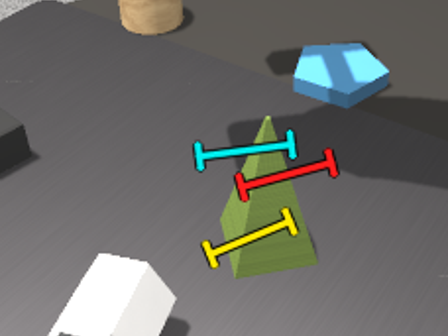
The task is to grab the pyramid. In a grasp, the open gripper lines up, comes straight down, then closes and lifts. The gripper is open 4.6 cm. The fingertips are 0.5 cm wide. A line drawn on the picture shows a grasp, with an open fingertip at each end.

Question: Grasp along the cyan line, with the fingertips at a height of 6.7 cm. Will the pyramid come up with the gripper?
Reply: Yes
